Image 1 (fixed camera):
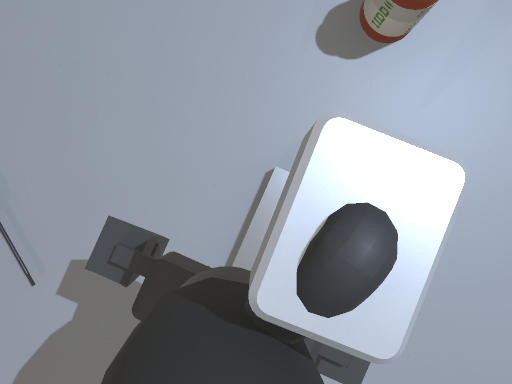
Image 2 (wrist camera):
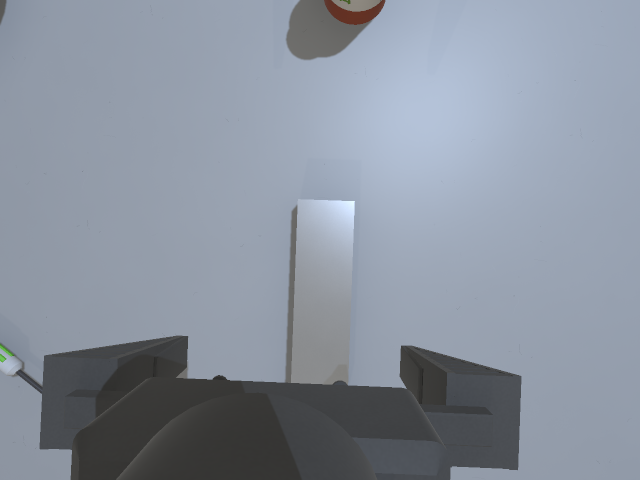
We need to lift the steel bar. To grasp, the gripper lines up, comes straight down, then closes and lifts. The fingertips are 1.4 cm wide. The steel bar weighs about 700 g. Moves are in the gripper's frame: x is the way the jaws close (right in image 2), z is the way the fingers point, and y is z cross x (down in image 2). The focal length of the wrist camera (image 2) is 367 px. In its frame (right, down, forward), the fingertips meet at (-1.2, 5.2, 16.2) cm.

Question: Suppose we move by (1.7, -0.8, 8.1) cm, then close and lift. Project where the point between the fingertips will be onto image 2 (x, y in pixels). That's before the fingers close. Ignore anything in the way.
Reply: (328, 308)

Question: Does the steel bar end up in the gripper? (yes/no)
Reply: yes
